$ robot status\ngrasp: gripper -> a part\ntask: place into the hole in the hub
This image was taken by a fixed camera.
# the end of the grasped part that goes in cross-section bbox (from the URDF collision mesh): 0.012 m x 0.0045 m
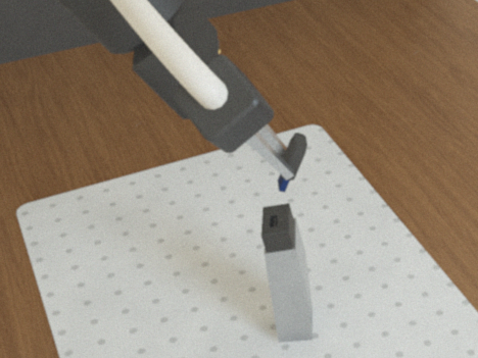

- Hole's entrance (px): (273, 221)
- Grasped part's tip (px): (281, 186)
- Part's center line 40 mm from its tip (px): (300, 139)
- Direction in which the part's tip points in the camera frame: [-0.42, 0.71, 0.57]
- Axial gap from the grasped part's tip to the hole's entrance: 29 mm
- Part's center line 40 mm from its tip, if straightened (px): (266, 136)
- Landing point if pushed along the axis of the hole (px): (290, 220)

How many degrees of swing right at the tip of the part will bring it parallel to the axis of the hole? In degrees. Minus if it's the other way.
30.5

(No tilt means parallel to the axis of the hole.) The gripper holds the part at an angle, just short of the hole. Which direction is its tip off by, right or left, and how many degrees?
Left, 30.5 degrees

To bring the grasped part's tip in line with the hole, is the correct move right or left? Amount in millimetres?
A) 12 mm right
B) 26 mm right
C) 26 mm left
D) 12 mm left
D

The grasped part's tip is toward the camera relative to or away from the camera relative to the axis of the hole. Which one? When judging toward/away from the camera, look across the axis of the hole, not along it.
Toward

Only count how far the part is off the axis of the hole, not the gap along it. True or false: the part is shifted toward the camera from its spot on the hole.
True
